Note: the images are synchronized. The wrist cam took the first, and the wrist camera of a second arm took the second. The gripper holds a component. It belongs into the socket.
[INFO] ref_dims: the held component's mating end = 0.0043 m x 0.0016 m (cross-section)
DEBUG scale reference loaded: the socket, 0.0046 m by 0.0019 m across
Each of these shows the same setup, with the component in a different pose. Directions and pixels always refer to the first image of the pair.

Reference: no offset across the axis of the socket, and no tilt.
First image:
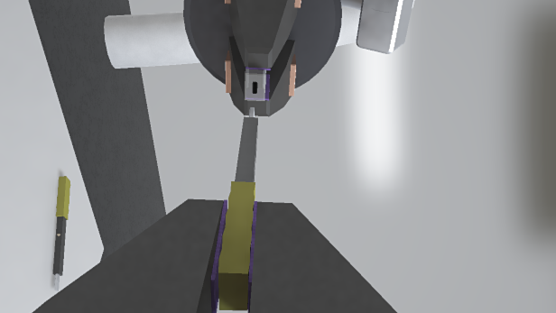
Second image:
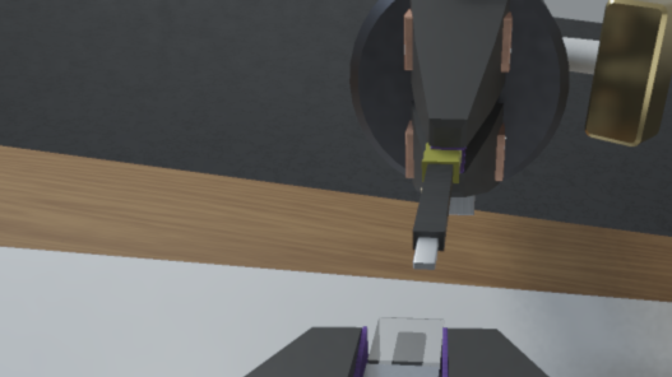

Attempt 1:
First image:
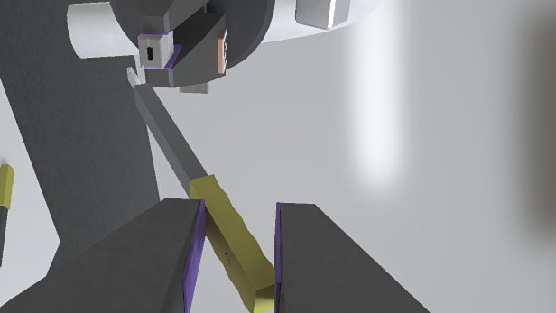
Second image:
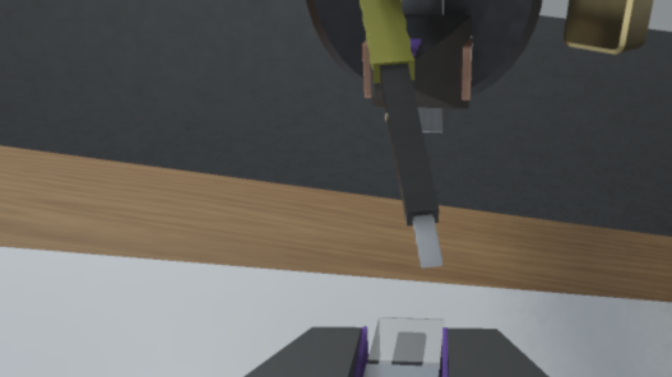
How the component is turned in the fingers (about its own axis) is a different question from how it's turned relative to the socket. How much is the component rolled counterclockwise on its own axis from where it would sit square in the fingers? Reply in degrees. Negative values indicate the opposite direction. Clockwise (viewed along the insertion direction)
-4

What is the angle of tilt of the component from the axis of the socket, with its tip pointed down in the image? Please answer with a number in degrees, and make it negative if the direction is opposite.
-14

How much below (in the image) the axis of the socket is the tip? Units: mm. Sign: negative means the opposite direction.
-1.5

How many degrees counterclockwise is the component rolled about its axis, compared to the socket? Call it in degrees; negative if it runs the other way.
0

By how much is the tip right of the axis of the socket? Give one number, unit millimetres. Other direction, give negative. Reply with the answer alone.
0.0

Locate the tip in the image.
(130, 73)

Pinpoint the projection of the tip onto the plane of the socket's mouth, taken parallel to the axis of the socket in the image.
(149, 49)

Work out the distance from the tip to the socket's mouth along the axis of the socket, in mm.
26.8 mm

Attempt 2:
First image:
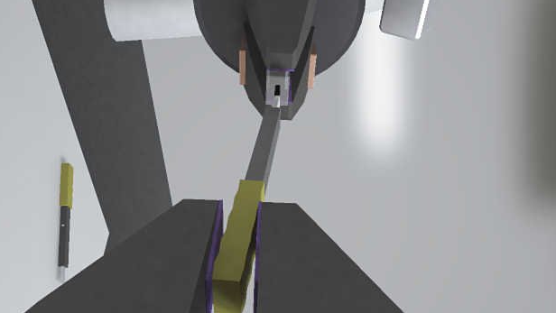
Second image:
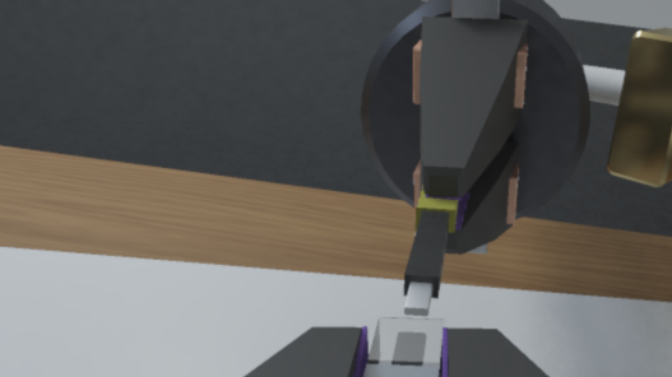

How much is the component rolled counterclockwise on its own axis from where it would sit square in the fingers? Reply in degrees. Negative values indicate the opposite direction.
+2

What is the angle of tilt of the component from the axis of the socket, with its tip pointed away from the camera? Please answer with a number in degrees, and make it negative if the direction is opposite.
0

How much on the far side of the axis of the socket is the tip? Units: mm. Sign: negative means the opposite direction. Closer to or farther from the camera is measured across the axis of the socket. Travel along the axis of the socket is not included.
0.0

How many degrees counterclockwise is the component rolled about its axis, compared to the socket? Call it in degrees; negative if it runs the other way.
+2

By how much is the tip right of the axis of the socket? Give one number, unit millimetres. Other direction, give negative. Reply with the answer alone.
0.0

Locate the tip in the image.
(277, 101)

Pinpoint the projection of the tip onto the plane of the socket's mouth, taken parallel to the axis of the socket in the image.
(277, 91)

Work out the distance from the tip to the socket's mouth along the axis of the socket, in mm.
8.2 mm

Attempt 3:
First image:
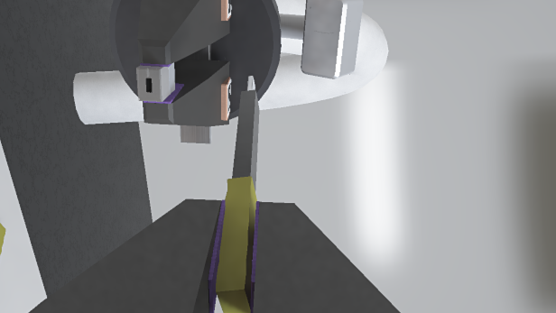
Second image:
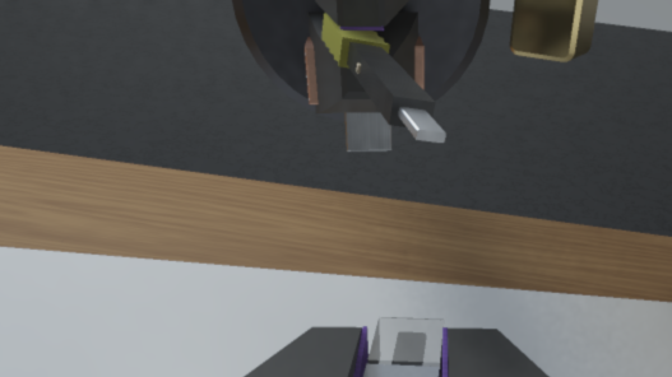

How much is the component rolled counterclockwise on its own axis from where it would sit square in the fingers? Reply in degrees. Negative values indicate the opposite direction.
+11

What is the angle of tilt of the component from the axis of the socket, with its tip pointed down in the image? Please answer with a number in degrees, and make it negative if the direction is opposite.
-18

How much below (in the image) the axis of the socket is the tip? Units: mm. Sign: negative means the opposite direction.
-1.1

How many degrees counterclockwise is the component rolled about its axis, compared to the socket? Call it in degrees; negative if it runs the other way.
+11

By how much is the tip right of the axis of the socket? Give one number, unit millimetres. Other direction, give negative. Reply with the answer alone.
+32.8

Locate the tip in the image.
(251, 81)

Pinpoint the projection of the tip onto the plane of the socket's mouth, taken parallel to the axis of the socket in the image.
(251, 81)

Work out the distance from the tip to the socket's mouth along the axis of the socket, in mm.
0.8 mm
